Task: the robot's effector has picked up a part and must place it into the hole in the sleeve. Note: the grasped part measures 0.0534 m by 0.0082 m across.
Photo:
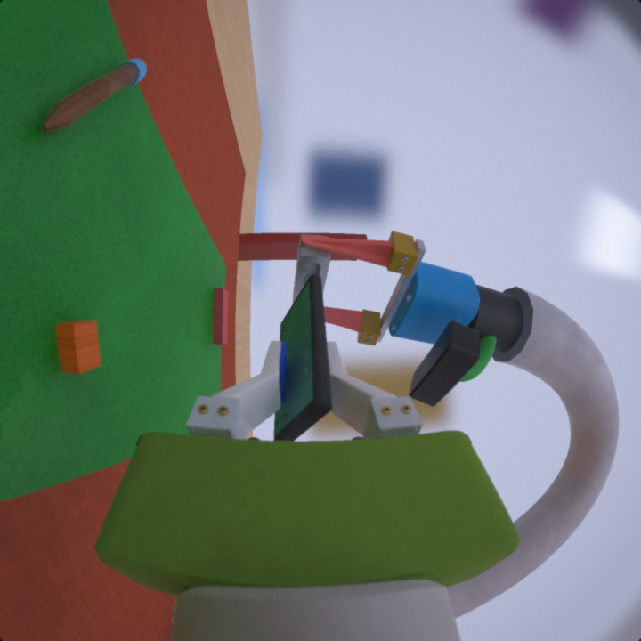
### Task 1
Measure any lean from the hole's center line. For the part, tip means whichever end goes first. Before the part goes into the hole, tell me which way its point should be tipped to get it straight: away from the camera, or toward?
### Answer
Toward
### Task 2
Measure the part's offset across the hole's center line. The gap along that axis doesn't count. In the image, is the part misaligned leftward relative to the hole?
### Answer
Yes
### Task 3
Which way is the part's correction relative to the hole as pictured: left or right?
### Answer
Right
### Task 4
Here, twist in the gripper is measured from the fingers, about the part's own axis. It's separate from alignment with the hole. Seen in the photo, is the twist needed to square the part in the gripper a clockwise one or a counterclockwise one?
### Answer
It's a counterclockwise twist.
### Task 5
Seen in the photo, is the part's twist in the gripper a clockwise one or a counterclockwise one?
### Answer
It's a clockwise twist.
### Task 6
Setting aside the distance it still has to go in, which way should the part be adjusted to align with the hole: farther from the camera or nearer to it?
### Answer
Farther
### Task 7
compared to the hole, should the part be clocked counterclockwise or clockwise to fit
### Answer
counterclockwise
